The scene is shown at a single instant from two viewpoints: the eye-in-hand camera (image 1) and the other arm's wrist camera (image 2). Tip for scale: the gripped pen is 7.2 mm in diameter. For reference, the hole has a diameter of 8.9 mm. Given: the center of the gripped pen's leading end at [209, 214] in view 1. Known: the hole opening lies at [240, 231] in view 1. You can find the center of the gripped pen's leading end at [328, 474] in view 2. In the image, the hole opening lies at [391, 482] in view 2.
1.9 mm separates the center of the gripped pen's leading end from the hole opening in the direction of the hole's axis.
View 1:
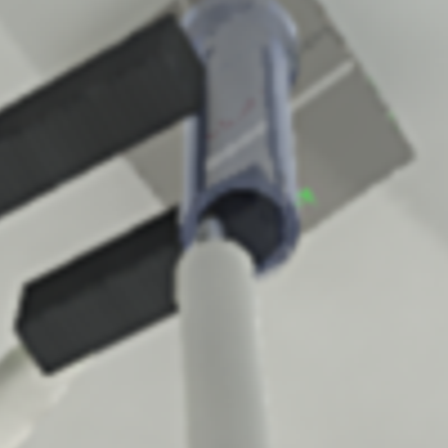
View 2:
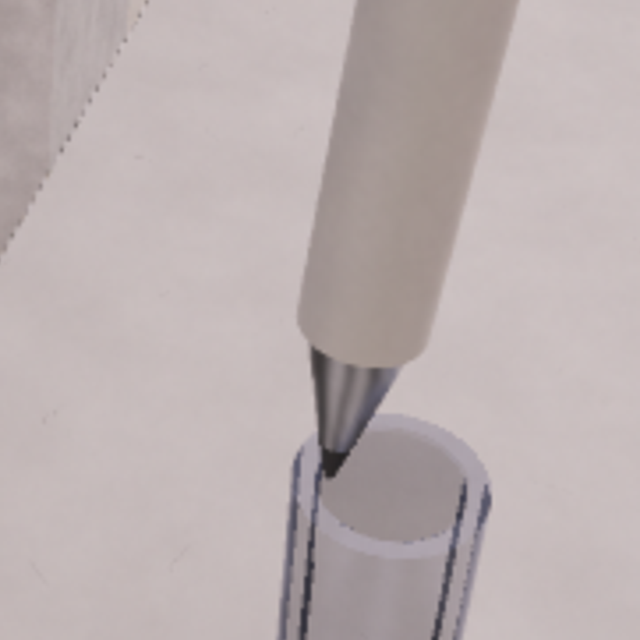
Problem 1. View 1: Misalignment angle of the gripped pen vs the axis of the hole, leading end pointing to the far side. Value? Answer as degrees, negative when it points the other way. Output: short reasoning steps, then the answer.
Leading end at [209, 214]
30 mm back along its center line: [224, 382]
If it were straight, that would be at [209, 362]
The difference has a component of 21.0 px to the far side
At about 10.19 px/mm, that's 21.0 / 10.19 = 2.1 mm
Its rear end leans asin(2.1 / 30) = 4° that way, so its leading end points to the near side
=> -4
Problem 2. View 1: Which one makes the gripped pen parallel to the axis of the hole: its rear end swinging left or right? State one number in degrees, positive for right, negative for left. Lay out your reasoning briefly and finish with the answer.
Leading end at [209, 214]
30 mm back along its center line: [224, 382]
If it were straight, that would be at [209, 362]
The difference has a component of 13.9 px right
At about 11.57 px/mm, that's 13.9 / 11.57 = 1.2 mm
Its rear end leans asin(1.2 / 30) = 2° that way, so its leading end points left
=> -2
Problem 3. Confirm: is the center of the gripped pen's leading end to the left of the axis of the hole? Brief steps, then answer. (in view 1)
Leading end at [209, 214], hole at [240, 231]
Gap along the axis ≈ 1.9 mm
Pushed straight in, it lands at [209, 206]
Its miss has a component of 30.7 px left
Scale that way ≈ 10.07 px/mm
Offset = 30.7 / 10.07 = 3.0 mm
=> yes
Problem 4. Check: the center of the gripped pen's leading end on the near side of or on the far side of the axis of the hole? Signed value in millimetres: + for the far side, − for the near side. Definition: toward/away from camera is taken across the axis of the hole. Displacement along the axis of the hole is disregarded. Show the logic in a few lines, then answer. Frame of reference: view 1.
View 1: leading end at [209, 214], hole at [240, 231]
View 2: leading end at [328, 474], hole at [391, 482]
Let g be the gap along the axis, d the offset away from view 1's camera, and s the offset to the right in view 1
s ≈ -3.1 mm
In view 1 it looks -1.8 mm out along the axis: 0.42 g + 0.91 d + 0.02 s = -1.8
In view 2 it looks -0.1 mm out along the axis: 0.7 g - 0.21 d + 0.68 s = -0.1
Solving: g = 2.0 mm, d = -2.8 mm
=> -2.8
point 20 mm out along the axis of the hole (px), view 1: [243, 325]
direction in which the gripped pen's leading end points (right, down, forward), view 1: [0.02, -0.66, 0.75]
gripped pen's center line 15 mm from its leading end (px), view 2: [375, 271]
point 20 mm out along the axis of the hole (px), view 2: [432, 209]
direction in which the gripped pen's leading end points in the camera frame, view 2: [-0.10, 0.78, 0.62]
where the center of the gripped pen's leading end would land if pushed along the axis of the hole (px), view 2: [326, 497]
